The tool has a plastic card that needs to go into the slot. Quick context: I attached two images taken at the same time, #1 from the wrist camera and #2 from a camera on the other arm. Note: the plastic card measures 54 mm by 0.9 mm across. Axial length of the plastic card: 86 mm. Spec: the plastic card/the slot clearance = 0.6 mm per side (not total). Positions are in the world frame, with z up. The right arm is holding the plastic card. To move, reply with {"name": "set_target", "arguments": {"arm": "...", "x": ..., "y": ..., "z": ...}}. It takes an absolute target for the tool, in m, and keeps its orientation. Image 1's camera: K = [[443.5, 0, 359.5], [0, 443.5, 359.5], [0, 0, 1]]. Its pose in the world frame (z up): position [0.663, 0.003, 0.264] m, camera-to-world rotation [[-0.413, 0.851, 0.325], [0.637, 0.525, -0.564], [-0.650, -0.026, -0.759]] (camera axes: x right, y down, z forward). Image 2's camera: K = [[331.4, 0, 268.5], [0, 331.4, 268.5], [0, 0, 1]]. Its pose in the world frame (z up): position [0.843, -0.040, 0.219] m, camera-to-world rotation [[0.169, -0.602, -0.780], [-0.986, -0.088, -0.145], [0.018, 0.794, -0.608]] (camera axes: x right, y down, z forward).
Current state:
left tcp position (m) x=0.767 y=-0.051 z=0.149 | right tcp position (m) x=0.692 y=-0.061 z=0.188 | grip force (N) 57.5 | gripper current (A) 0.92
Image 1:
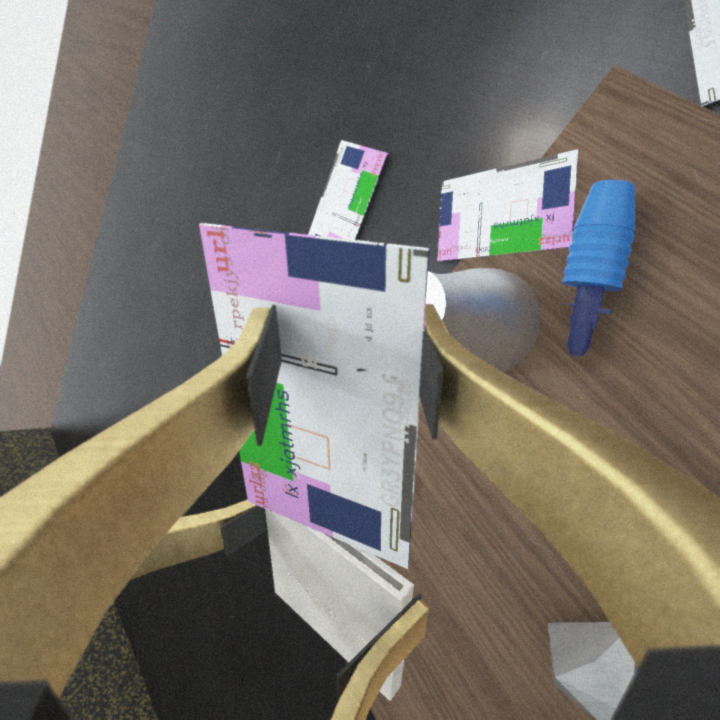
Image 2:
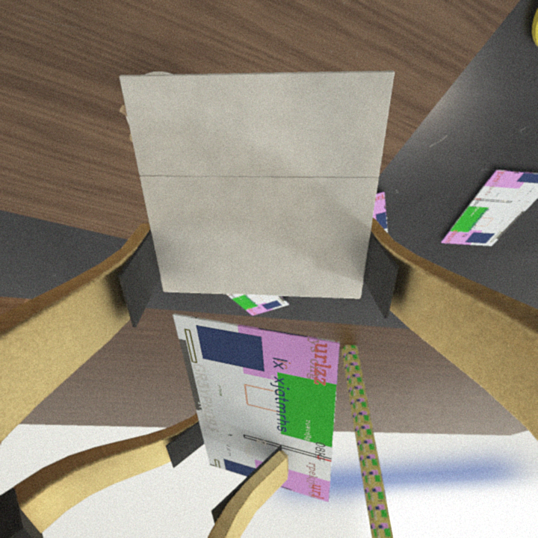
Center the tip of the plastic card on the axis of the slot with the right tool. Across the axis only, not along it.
{"name": "set_target", "arguments": {"arm": "right", "x": 0.690, "y": -0.065, "z": 0.182}}
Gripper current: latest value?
0.92 A
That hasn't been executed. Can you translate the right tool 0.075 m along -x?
{"name": "set_target", "arguments": {"arm": "right", "x": 0.617, "y": -0.061, "z": 0.188}}
